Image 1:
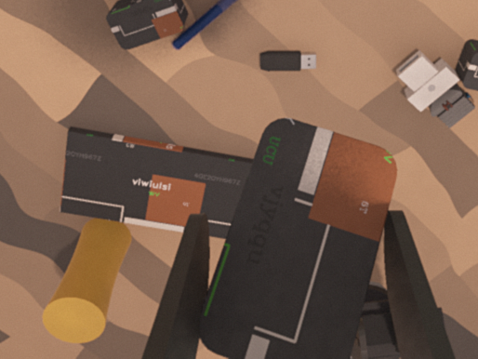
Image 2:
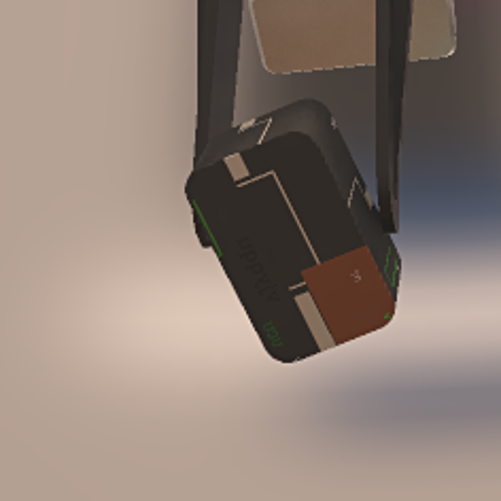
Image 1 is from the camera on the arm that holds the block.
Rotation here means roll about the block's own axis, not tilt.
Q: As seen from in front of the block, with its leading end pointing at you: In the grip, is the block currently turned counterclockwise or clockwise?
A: counterclockwise

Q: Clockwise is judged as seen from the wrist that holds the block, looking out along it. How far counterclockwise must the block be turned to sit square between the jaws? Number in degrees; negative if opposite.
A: 18.6

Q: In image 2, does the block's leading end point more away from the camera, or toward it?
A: toward

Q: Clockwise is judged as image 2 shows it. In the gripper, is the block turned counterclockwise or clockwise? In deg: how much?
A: counterclockwise, 18.6°
